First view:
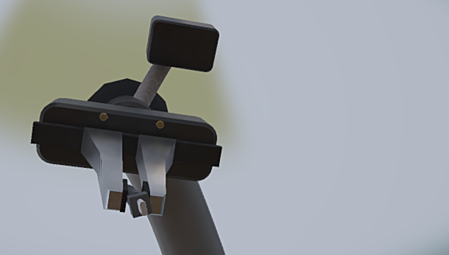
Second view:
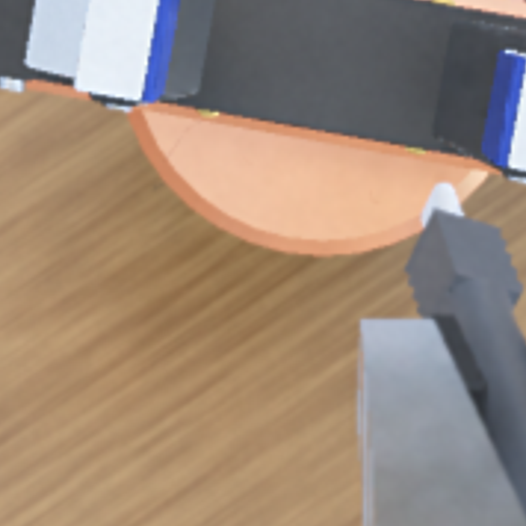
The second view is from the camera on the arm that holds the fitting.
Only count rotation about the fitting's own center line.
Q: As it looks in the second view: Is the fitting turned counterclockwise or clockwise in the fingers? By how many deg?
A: clockwise, 20 degrees

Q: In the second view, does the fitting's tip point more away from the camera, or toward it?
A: away
